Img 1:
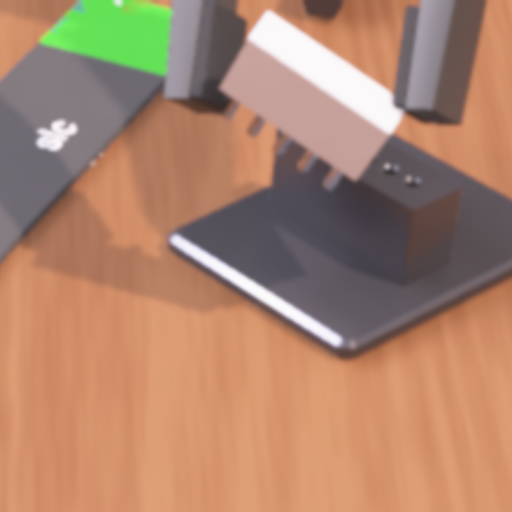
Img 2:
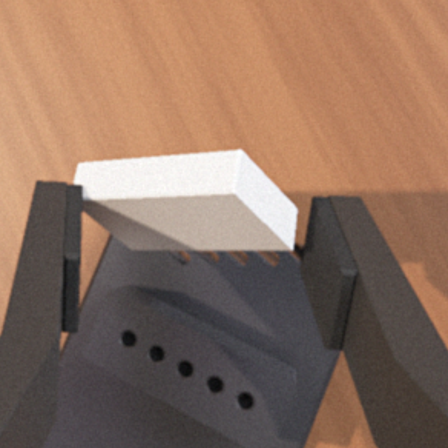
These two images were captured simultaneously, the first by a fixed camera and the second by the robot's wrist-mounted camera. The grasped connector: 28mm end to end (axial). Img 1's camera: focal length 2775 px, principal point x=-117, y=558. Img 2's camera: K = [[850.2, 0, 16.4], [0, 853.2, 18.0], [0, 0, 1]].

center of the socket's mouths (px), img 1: x=368, y=157
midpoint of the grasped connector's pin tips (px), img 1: x=278, y=149
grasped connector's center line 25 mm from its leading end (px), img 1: x=324, y=79
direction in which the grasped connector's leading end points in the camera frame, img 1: [-0.15, 0.29, 0.94]
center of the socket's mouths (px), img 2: x=185, y=369
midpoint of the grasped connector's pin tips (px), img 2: x=242, y=259
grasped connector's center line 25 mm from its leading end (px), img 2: x=159, y=185
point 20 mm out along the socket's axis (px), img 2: x=168, y=390
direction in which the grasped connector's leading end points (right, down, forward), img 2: [0.61, 0.57, 0.55]
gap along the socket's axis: 8.2 mm
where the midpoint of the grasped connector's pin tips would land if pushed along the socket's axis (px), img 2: x=245, y=258
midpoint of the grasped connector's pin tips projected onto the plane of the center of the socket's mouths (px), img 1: x=273, y=192
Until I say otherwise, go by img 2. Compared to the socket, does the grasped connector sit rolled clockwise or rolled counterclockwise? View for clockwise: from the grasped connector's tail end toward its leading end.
counterclockwise
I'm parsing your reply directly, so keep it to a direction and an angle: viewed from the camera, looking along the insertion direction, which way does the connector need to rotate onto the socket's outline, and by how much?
clockwise 20°
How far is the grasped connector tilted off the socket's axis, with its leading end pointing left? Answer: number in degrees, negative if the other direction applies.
-22
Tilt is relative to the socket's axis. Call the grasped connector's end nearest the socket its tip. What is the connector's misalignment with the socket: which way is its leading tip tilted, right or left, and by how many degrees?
Right, 22 degrees
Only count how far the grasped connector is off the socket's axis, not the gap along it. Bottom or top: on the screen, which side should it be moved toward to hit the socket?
bottom
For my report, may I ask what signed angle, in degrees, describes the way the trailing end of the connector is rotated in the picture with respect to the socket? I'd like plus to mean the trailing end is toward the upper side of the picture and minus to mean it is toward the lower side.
+25°
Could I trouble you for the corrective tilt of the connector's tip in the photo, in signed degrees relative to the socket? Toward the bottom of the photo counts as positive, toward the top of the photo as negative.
-25°
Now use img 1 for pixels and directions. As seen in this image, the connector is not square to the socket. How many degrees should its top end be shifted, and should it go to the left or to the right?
14 degrees, to the left
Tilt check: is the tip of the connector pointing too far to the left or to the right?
left
